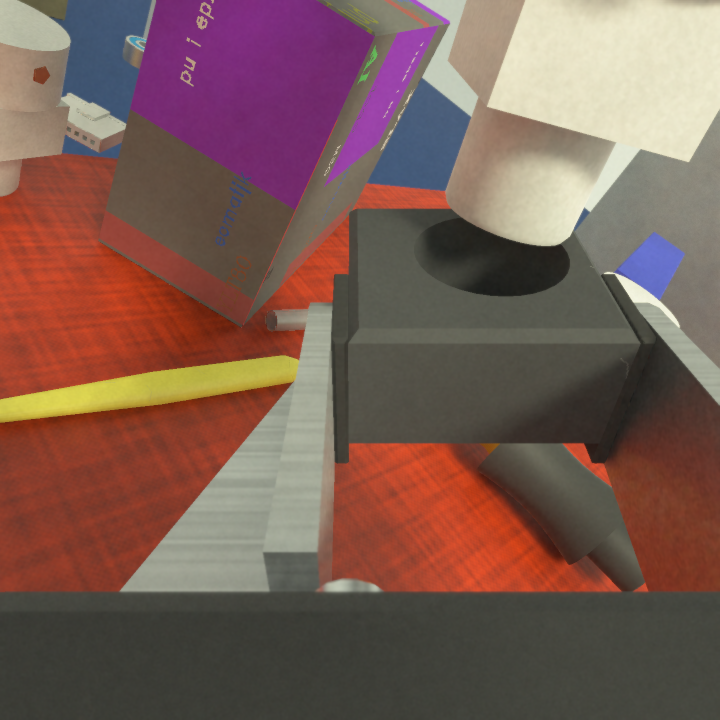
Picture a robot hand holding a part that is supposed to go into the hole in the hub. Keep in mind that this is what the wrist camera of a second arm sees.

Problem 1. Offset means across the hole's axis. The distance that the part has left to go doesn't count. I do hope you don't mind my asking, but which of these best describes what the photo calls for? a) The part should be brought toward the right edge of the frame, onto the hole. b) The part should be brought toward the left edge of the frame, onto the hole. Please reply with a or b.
b
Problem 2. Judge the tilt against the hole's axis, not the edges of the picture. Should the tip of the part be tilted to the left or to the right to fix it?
The tip should be tilted to the right.
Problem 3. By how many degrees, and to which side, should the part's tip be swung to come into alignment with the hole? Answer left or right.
12 degrees, right
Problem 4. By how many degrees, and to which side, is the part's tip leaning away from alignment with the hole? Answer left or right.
12 degrees, left
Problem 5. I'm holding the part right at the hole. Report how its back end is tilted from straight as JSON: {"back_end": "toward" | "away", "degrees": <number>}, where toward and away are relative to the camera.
{"back_end": "away", "degrees": 9}
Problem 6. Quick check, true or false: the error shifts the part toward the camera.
False
